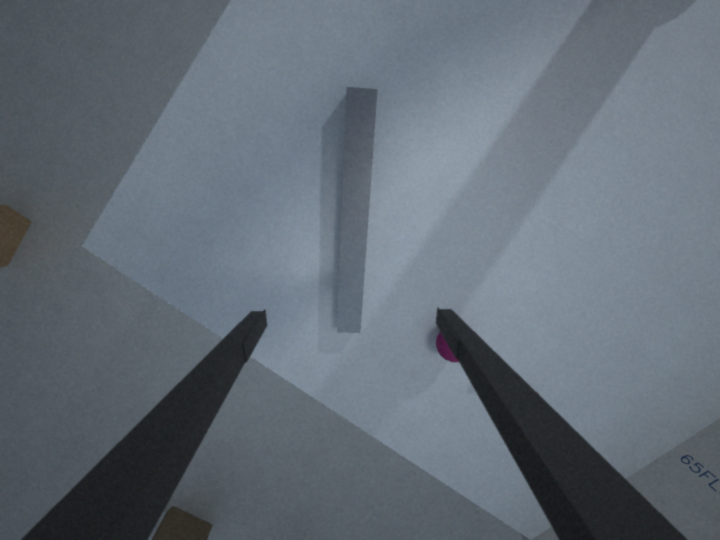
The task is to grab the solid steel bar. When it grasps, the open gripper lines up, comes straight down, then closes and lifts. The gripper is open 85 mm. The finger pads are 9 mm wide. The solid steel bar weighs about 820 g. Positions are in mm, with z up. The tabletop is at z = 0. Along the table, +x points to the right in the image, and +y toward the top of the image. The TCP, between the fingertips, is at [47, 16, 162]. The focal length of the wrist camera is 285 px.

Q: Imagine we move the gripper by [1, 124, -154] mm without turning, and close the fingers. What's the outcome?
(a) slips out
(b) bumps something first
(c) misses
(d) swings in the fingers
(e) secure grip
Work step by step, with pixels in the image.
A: Open fingertips: [302, 105] and [399, 106]
Their height above the table: 7 mm
Way in: clear.
The fingers overlap it by 10 mm from their tips.
Width at the pads: 25 mm
Once gripped, the pads press on it head-on.
Weight: about 820 g
Center of mass: [354, 225], 104 mm horizontally from the middle of where it's gripped
That's more twist than the pads can resist.
Answer: d
